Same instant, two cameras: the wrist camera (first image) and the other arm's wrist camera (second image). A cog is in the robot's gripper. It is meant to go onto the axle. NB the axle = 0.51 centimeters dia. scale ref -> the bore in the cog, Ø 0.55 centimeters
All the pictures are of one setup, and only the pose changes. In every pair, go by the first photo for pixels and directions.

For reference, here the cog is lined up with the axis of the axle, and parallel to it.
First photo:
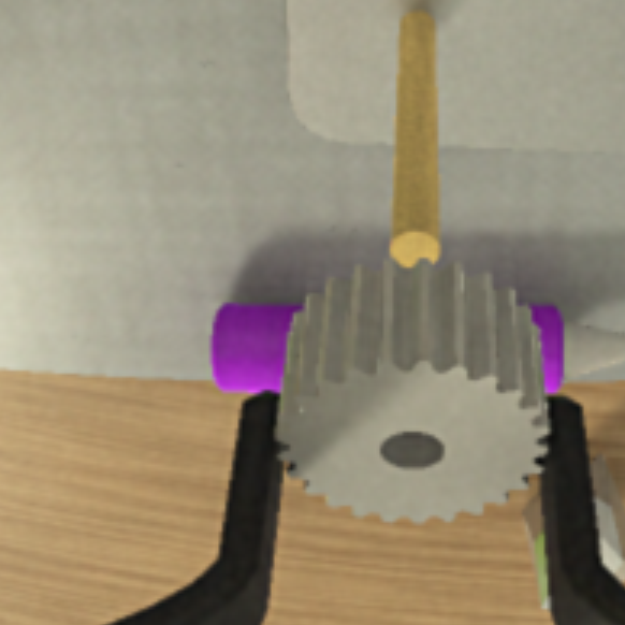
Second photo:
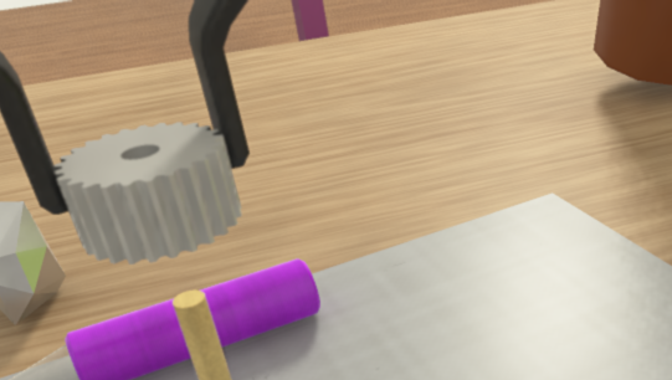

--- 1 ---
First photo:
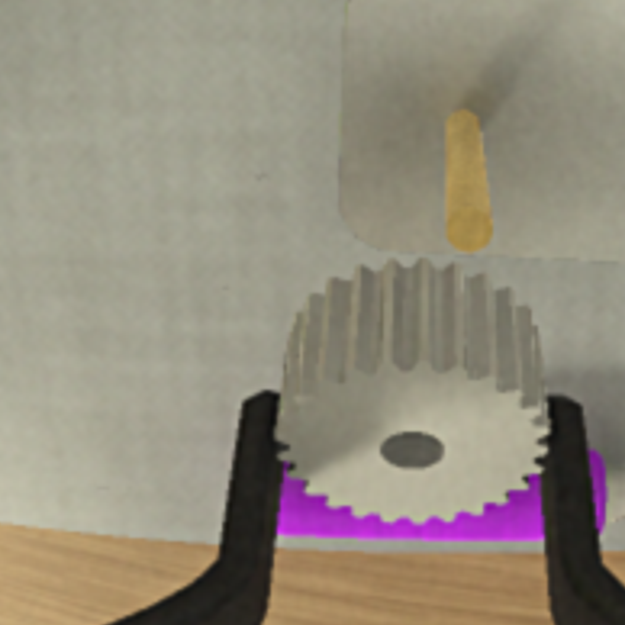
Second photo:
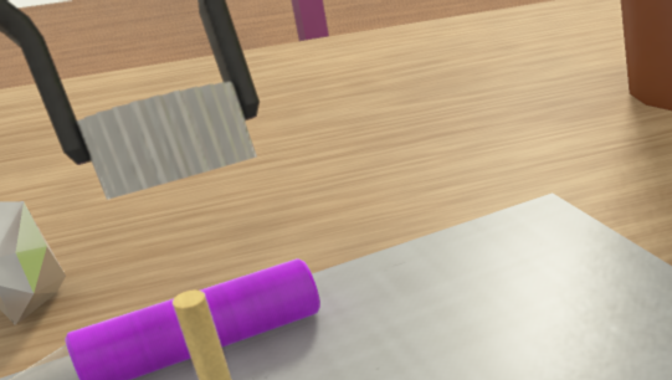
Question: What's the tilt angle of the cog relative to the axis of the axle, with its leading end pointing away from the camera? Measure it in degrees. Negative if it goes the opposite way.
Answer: -22
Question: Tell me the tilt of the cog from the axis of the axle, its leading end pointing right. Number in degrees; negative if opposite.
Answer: -1
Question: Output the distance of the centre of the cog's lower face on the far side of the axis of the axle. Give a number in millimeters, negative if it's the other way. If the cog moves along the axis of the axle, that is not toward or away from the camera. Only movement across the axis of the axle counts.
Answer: 5.3
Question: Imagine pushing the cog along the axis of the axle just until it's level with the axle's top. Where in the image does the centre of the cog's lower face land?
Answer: (418, 276)

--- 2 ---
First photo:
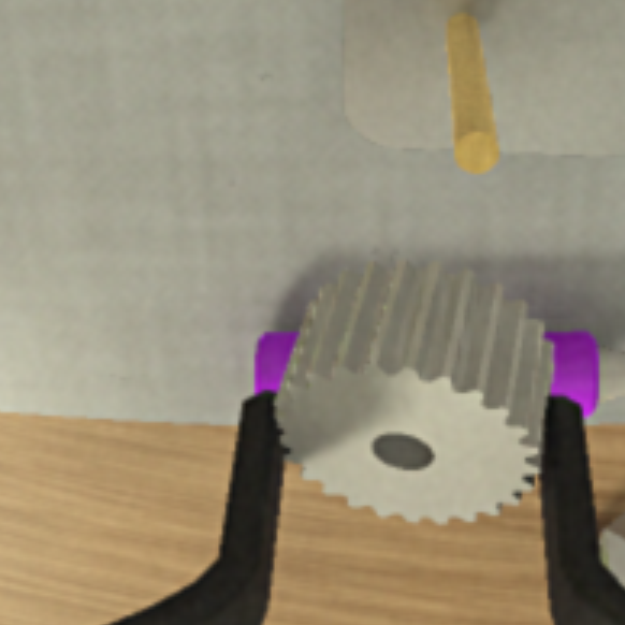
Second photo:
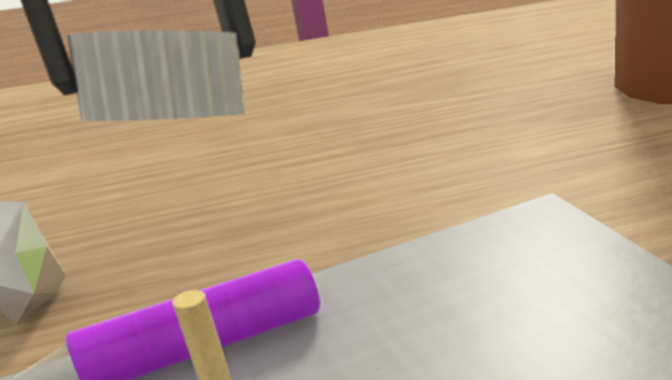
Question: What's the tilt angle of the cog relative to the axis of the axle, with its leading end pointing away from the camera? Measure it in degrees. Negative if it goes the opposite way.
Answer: -14
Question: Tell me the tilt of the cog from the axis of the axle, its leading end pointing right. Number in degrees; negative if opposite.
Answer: 12
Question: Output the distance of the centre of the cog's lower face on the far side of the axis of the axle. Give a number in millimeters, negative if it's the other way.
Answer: 7.0
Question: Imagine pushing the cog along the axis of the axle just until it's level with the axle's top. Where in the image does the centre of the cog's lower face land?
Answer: (427, 211)

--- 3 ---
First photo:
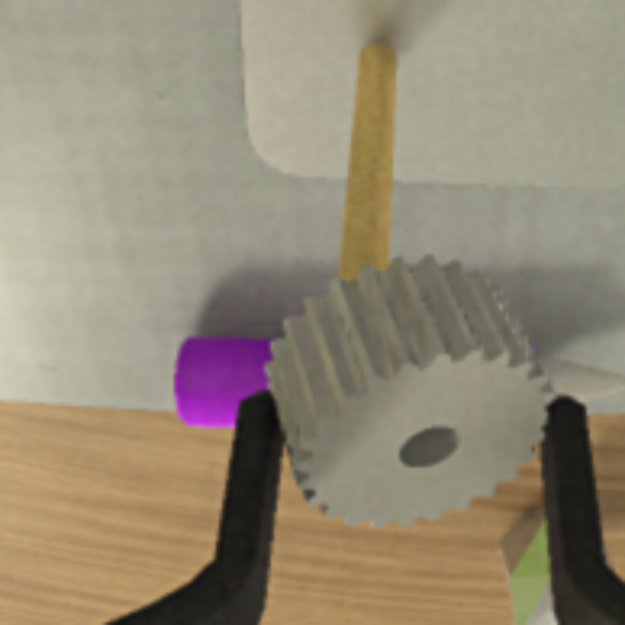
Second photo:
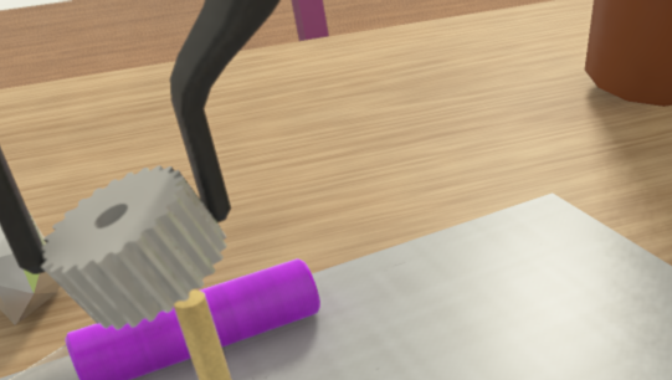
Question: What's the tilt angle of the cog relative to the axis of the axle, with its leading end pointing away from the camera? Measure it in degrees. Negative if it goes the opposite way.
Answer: 2
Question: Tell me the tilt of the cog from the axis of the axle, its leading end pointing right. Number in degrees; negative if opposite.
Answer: -18
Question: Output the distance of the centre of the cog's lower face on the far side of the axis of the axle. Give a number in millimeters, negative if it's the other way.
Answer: -0.7
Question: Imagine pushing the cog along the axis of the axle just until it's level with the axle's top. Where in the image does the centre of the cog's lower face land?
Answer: (391, 303)
